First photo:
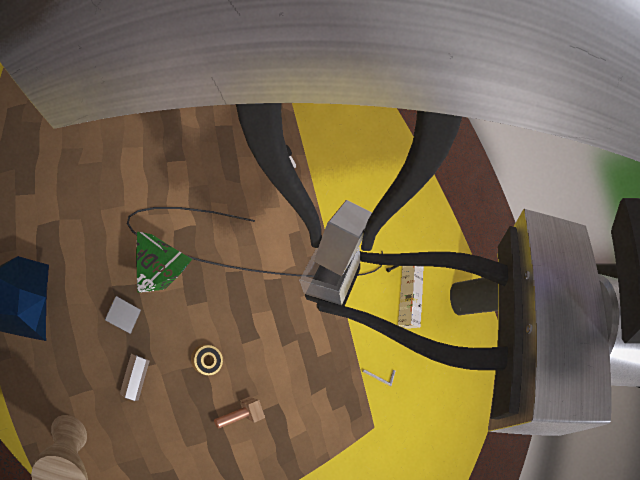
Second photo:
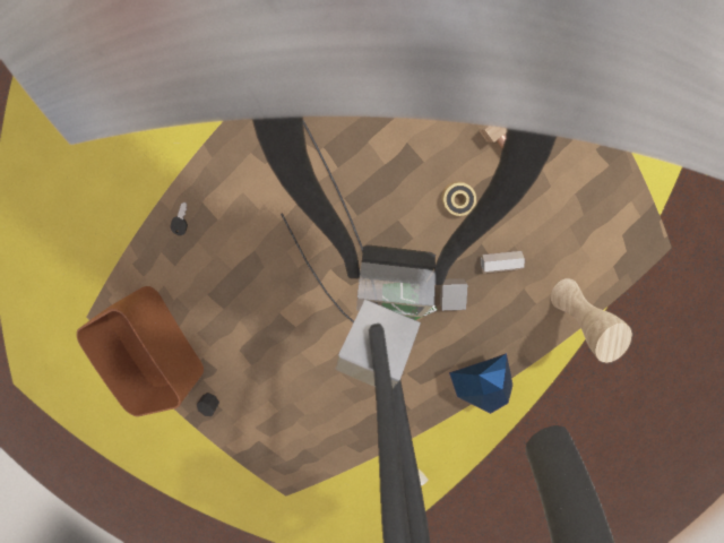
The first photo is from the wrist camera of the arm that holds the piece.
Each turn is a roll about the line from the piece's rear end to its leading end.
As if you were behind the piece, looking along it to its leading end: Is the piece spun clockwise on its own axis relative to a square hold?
Yes
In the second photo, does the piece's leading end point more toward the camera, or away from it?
Away
